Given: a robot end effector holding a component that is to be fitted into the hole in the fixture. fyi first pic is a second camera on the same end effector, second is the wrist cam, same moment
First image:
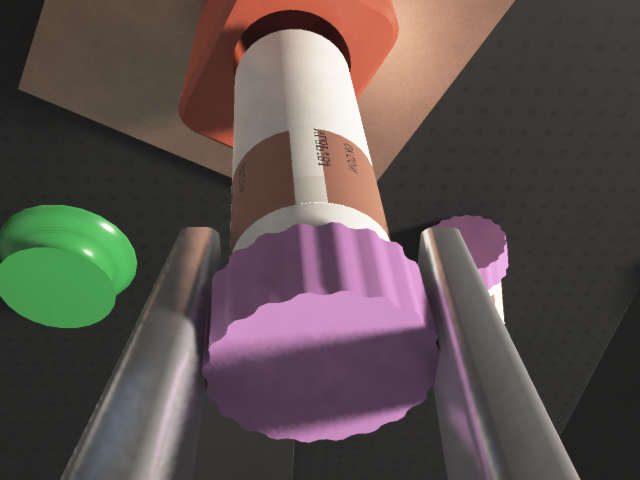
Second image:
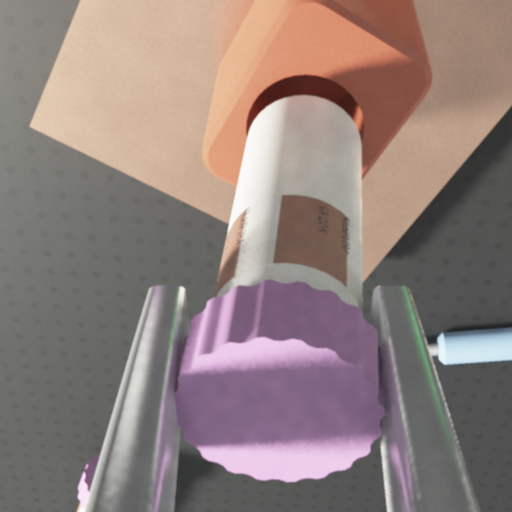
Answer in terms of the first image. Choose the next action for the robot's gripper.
Tilt the component's tail end 3 degrees to the left, pivoting on its tip. Then guide it straight in.
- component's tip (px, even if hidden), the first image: (292, 82)
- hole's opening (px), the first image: (292, 67)
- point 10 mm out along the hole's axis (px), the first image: (292, 86)
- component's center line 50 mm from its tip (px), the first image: (305, 206)
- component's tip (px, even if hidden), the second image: (304, 146)
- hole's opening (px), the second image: (304, 130)
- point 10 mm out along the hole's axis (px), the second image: (304, 150)
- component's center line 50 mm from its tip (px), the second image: (291, 268)
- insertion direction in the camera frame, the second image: [0.03, -0.66, 0.75]
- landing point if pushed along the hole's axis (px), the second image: (304, 131)
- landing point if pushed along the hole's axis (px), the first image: (292, 67)
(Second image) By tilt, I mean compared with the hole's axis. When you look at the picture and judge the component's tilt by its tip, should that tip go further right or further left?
The tip should go further left.
